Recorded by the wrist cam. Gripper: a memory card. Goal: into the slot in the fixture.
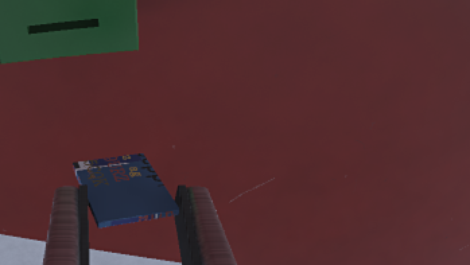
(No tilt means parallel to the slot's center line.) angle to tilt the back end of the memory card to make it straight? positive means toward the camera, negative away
-12°
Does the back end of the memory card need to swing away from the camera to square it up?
Yes
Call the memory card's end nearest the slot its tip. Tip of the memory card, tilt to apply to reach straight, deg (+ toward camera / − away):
12°
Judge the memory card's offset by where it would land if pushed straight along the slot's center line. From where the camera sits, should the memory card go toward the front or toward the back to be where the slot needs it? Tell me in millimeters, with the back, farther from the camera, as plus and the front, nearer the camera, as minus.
-28.4 mm
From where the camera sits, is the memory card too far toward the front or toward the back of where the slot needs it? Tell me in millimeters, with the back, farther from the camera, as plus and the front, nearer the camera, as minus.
+28.4 mm
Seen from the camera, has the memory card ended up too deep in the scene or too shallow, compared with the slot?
Too deep
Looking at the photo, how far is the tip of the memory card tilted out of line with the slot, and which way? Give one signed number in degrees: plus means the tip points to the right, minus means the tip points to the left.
-13°
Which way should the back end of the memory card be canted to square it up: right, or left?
It should be canted left.
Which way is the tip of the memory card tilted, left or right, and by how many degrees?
Left, 13 degrees
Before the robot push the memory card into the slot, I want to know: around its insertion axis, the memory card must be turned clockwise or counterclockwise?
Counterclockwise
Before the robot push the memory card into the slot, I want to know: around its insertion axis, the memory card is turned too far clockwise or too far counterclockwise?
Too far clockwise
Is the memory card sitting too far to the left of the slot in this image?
No
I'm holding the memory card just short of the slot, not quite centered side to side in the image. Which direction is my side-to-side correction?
Leftward.
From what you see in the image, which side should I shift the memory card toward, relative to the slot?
The left
